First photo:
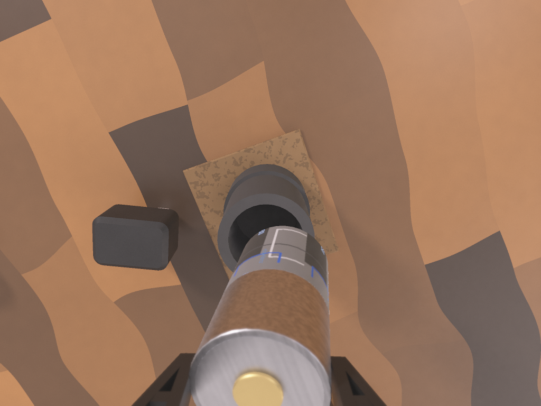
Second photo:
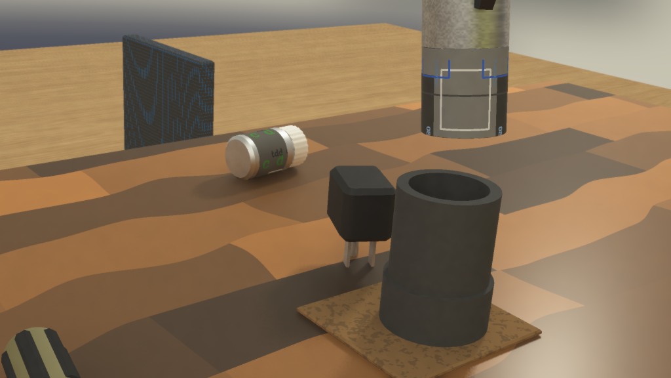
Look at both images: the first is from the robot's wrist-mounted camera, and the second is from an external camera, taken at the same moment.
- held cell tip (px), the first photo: (284, 266)
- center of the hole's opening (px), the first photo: (266, 240)
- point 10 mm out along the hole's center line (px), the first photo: (265, 249)
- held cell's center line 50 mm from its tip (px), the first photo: (265, 357)
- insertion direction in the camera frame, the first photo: [0.00, -0.28, 0.96]
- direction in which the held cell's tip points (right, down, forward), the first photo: [0.13, -0.32, 0.94]
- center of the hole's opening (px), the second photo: (449, 186)
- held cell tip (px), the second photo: (463, 131)
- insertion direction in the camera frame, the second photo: [-0.07, 0.94, 0.34]
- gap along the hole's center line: 25.1 mm
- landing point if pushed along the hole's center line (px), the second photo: (455, 192)
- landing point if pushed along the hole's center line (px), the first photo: (282, 241)

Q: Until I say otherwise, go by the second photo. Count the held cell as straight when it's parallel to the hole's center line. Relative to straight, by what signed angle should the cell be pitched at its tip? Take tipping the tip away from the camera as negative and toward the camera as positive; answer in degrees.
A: -5°

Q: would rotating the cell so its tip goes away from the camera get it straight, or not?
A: yes

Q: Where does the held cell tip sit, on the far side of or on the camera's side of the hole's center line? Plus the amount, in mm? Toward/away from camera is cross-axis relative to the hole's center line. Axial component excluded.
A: camera's side, 6.4 mm

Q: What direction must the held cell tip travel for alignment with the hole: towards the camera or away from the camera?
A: away

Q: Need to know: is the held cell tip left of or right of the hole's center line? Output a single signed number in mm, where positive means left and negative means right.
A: -2.9

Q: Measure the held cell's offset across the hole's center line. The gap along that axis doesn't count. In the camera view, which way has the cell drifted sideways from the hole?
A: To the right

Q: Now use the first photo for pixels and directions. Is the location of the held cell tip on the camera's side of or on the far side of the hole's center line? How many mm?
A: far side, 0.7 mm
